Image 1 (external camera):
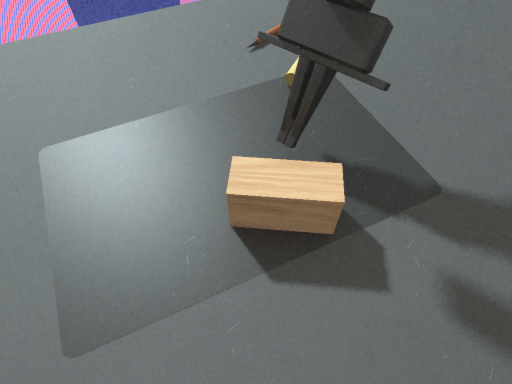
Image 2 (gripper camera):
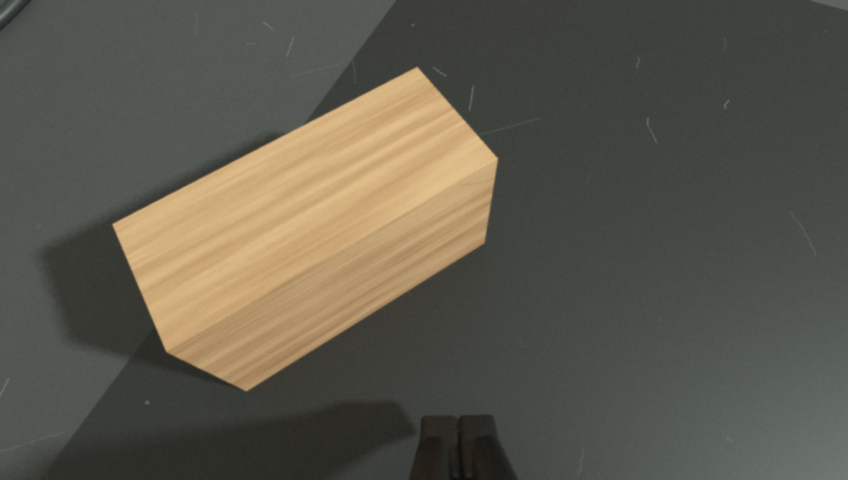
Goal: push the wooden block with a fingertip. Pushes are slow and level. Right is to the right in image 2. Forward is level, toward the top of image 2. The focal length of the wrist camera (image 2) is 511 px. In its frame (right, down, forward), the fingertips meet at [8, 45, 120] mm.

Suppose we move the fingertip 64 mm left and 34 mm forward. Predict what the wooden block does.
It slides, and turns clockwise by about 30° (seen from above).

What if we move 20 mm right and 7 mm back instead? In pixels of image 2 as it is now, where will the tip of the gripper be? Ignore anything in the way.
[545, 463]
